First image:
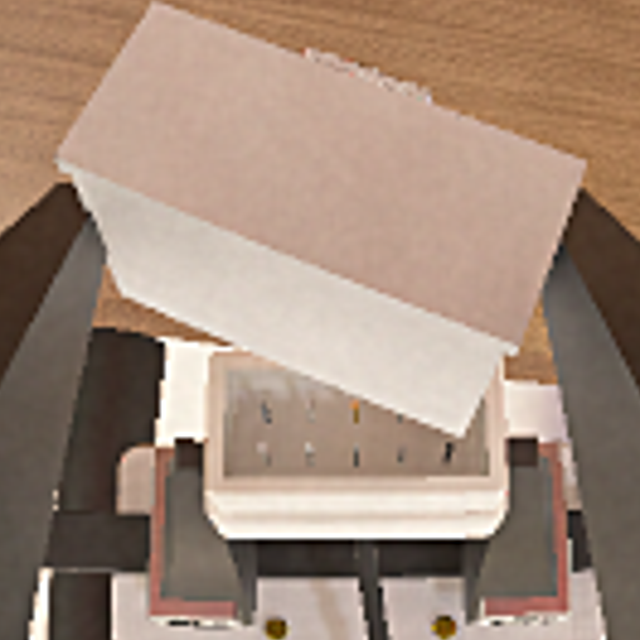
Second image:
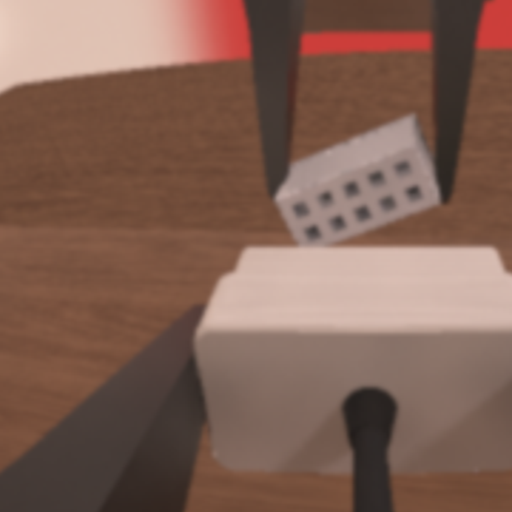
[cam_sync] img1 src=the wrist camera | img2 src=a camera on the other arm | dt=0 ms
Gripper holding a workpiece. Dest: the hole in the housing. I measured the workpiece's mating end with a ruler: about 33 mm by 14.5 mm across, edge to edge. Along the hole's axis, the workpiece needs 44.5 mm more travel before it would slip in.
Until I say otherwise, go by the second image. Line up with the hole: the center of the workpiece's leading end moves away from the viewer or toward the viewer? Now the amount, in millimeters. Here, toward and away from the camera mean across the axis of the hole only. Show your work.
The second image: leading end at (356, 201), hole at (369, 304)
The first image: leading end at (319, 298), hole at (355, 422)
Let g be the gap along the axis, d the offset away from the second image's camera, and s the offset to the right in the second image
s ≈ -2.8 mm
In the second image it looks 22.0 mm out along the axis: 0.49 g - 0.87 d - 0.02 s = 22.0
In the first image it looks 11.4 mm out along the axis: 0.26 g + 0.97 d = 11.4
Solving: g = 44.5 mm, d = -0.2 mm
So: away, 0.2 mm

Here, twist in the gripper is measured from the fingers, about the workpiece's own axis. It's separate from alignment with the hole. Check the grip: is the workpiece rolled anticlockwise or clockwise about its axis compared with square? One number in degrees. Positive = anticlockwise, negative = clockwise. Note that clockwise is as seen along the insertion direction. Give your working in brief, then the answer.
Across its leading end, its midline runs from (288, 228) to (428, 174)
Square in the fingers, that would run from (281, 201) to (433, 203)
So it's rolled about 23° clockwise
So: -23

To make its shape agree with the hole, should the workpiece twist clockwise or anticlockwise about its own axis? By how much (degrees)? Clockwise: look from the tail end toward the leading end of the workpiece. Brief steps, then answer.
Across its leading end, its midline runs from (288, 228) to (428, 174)
Matched to the hole, that would run from (281, 201) to (433, 203)
So it's rolled about 23° clockwise
So: anticlockwise, 23°

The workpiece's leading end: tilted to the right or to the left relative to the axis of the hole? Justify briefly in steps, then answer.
Leading end at (356, 201)
20 mm back along its center line: (361, 173)
If it were straight, that would be at (358, 173)
The difference has a component of 3.3 px to the right
At about 4.09 px/mm, that's 3.3 / 4.09 = 0.8 mm
Its tail end leans asin(0.8 / 20) = 2° that way, so its leading end points to the left
So: left
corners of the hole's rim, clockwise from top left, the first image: (226, 367), (484, 365), (489, 475), (221, 477)
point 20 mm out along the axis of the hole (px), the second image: (369, 250)
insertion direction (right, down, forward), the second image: [0.00, 0.42, -0.91]
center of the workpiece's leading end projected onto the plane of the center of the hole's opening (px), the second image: (351, 302)
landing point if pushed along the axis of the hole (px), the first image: (333, 424)

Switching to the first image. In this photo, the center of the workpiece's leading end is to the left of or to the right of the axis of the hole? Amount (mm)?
left, 2.8 mm

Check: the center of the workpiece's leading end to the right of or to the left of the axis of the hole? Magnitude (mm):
left, 2.8 mm
